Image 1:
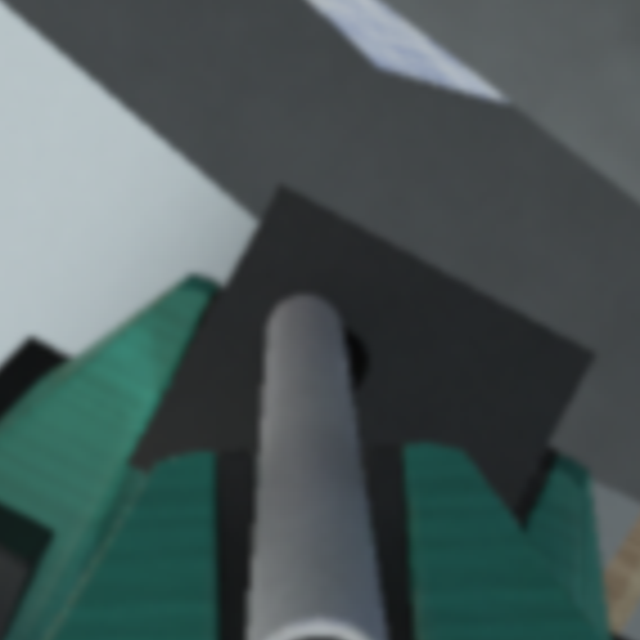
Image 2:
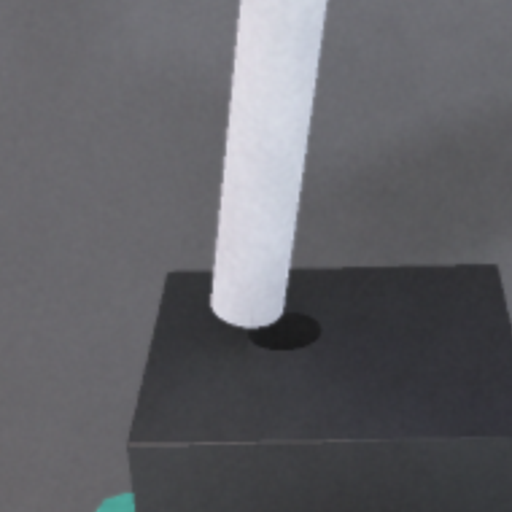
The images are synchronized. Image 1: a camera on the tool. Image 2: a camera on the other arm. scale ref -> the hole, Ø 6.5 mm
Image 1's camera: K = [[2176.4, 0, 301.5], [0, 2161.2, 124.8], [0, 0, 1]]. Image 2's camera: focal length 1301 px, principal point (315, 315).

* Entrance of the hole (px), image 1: (331, 361)
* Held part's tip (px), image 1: (304, 331)
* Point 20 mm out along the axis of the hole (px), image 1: (316, 356)
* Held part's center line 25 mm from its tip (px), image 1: (306, 384)
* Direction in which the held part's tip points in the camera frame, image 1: [-0.01, -0.06, 1.00]
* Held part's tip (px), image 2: (247, 304)
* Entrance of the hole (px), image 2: (284, 331)
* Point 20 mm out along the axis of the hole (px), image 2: (273, 115)
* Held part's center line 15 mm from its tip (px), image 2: (265, 157)
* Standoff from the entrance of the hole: 2.1 mm
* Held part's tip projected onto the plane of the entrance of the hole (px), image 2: (248, 324)
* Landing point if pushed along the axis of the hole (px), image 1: (306, 332)
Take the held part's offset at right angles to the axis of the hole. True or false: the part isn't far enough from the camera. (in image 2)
False
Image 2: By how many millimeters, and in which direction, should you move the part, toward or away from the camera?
1.4 mm toward the camera
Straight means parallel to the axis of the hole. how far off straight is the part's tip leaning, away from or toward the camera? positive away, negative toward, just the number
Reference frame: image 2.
+8°
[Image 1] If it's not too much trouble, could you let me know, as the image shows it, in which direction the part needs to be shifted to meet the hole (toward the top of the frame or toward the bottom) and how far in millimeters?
Toward the bottom of the frame, 2.6 mm
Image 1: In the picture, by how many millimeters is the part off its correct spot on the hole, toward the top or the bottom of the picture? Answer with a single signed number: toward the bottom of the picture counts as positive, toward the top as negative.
-2.6 mm
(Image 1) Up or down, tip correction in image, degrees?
Down 11°
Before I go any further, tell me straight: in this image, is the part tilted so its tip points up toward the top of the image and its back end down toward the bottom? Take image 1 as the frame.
Yes
